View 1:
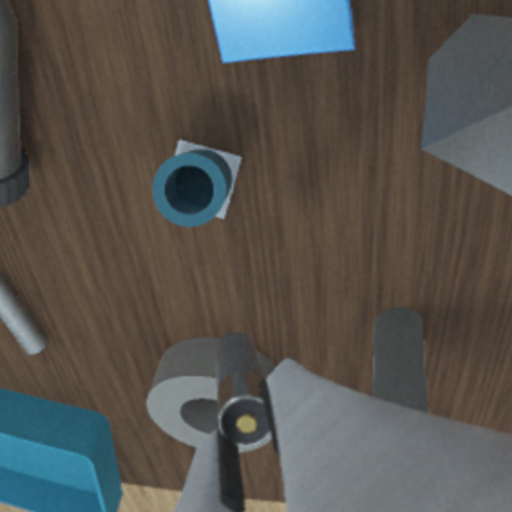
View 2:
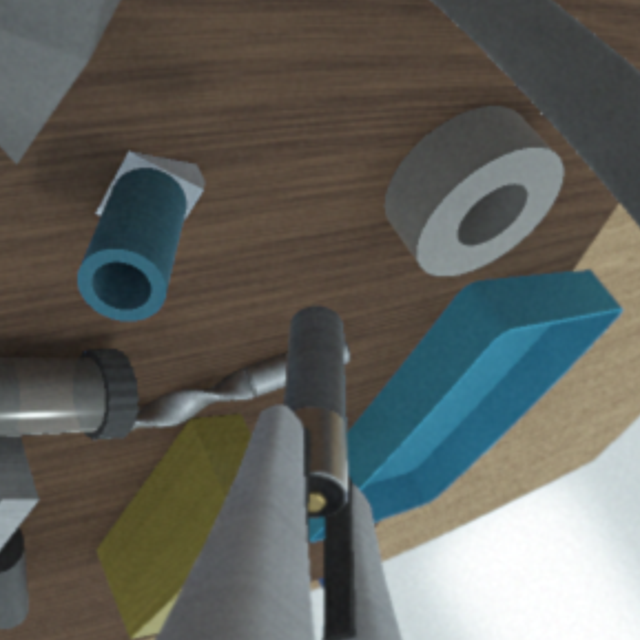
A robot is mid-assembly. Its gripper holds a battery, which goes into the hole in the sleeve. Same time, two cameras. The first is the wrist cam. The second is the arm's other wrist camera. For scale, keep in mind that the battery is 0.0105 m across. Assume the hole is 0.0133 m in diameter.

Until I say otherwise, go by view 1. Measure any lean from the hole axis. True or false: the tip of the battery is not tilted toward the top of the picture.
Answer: True
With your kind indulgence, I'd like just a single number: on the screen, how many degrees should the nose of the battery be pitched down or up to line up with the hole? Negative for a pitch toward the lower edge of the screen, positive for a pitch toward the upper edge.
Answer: +4°
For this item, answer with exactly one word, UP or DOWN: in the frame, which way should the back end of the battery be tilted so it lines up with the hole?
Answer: DOWN
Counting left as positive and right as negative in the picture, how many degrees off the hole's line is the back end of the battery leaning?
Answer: -5°
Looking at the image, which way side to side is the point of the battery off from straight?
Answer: Left
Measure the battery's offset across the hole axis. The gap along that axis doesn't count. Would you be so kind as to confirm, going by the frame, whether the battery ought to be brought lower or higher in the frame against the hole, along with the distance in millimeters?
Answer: Higher, 39.5 mm
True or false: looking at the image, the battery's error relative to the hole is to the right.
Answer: True
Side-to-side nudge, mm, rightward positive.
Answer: -13.4 mm
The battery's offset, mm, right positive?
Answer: 13.4 mm
